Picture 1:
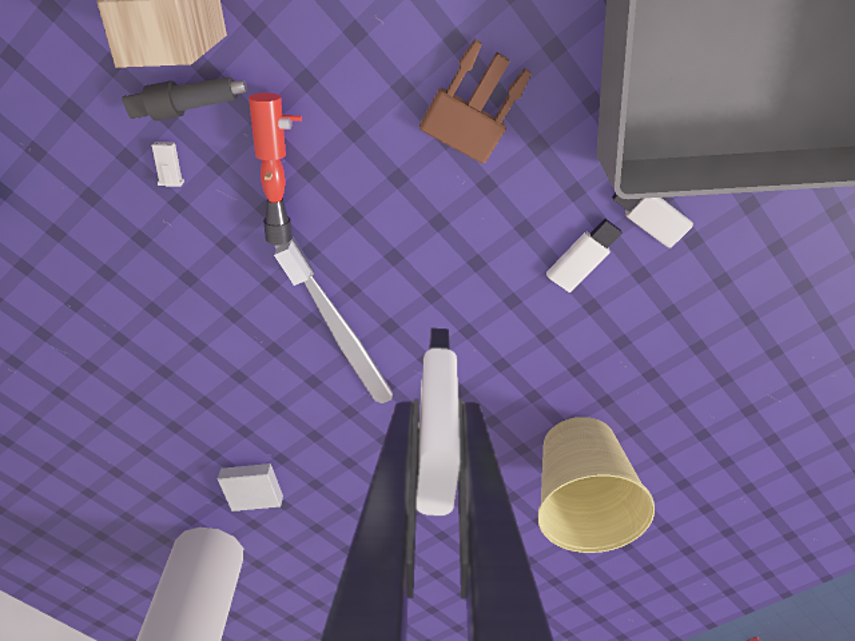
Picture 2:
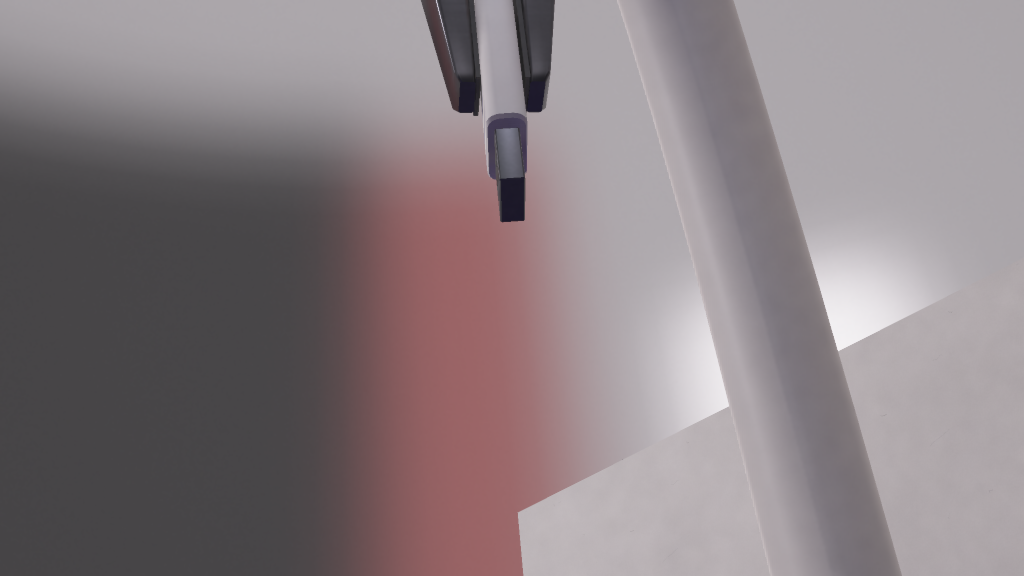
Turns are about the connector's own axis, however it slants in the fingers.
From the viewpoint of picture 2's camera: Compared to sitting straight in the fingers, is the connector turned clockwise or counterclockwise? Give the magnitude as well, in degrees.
Counterclockwise, 5 degrees
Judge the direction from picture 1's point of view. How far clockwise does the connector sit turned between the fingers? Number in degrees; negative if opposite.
5
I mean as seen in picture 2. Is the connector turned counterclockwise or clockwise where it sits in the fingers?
Counterclockwise
